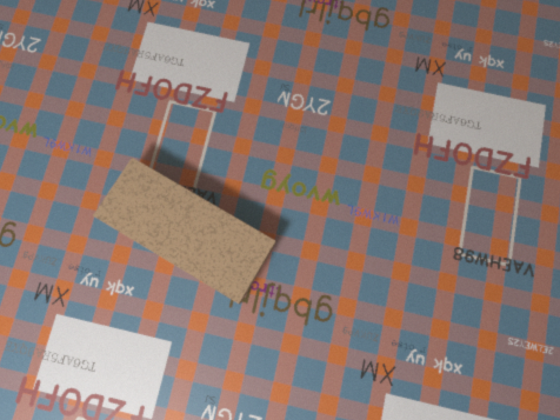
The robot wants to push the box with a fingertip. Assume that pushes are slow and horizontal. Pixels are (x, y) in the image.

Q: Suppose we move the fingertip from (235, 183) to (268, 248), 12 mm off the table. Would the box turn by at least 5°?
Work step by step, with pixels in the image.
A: In the image, it goes mostly down.
The center of mass is at (186, 231).
The push's line passes right of the center of mass.
Pushing down, right of the center of mass, turns it clockwise.
Answer: Yes.
